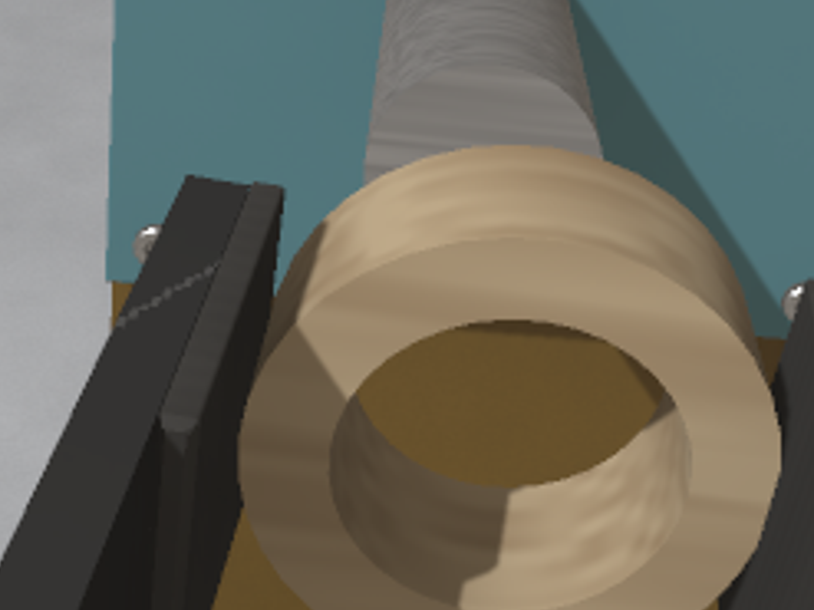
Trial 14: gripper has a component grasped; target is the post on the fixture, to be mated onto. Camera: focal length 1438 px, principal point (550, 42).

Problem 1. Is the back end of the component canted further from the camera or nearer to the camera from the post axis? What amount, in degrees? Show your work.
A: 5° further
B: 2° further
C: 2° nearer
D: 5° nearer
If it were straight, the component would be seen about 33° from end-on
It's seen about 35° from end-on
Its back end leans 35 - 33 = 2° further from the camera, so its leading end points nearer to the camera
Answer: B

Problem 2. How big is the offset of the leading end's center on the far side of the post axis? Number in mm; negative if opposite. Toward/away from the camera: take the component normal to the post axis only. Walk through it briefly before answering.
Leading end at (510, 358), post at (484, 175)
Gap along the axis ≈ 24.2 mm
Pushed straight on, it lands at (499, 186)
Its miss has a component of 11.3 px further from the camera
Scale that way ≈ 11.41 px/mm
Offset = 11.3 / 11.41 = 1.0 mm
Answer: 1.0
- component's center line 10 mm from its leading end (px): (511, 461)
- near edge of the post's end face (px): (478, 64)
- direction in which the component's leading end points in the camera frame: [-0.03, -0.39, 0.92]
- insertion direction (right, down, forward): [-0.06, -0.36, 0.93]
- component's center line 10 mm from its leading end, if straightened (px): (517, 456)
